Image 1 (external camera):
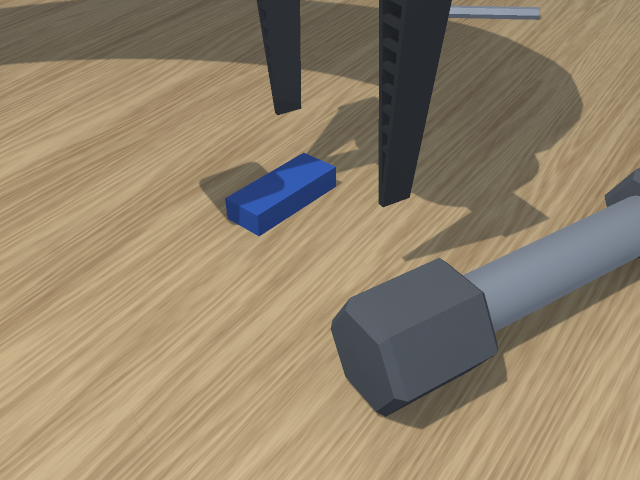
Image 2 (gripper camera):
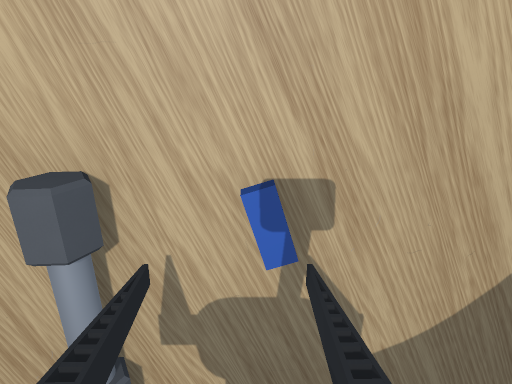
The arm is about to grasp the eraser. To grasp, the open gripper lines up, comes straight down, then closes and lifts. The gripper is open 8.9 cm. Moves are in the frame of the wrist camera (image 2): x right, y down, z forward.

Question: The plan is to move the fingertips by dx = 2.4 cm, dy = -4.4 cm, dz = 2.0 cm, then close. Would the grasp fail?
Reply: No.

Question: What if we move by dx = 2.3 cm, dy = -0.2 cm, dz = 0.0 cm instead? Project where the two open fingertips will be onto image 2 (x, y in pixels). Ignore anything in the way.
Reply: [189, 270] and [346, 270]
